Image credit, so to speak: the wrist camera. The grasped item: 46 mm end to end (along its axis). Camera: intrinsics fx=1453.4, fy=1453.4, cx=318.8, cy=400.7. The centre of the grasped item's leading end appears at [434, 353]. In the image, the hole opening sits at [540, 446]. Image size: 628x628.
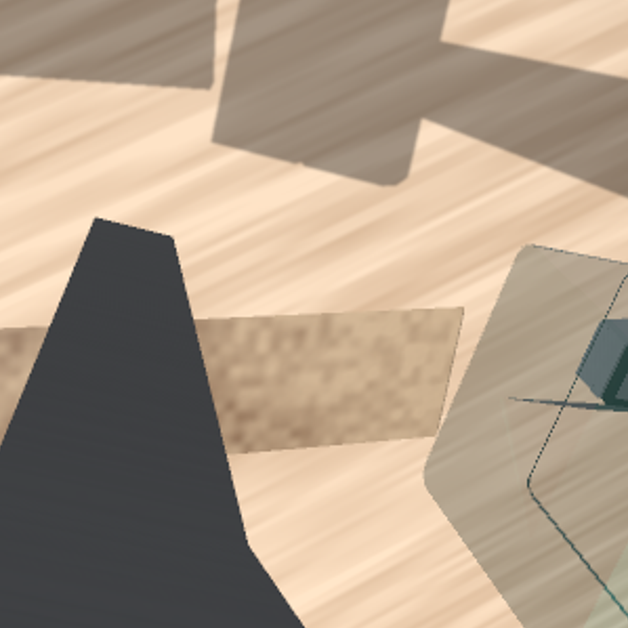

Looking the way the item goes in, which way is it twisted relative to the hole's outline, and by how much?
Counterclockwise, 3°

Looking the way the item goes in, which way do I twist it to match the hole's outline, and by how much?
Clockwise, 3°

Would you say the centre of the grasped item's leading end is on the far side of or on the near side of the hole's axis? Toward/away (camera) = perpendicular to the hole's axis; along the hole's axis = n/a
Far side

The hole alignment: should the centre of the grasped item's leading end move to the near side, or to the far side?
Near side

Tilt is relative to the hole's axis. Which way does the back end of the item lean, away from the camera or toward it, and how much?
Away from the camera, 2 degrees.

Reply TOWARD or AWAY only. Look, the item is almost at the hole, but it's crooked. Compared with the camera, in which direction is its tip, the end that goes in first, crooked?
TOWARD

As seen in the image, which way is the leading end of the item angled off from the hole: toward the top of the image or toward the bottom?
top

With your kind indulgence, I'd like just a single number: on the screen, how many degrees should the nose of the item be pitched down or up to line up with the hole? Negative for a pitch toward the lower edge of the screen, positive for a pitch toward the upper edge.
-10°
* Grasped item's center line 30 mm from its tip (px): [108, 373]
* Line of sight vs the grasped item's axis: 60°
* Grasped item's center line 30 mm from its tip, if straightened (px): [115, 306]
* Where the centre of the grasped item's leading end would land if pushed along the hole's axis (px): [455, 356]
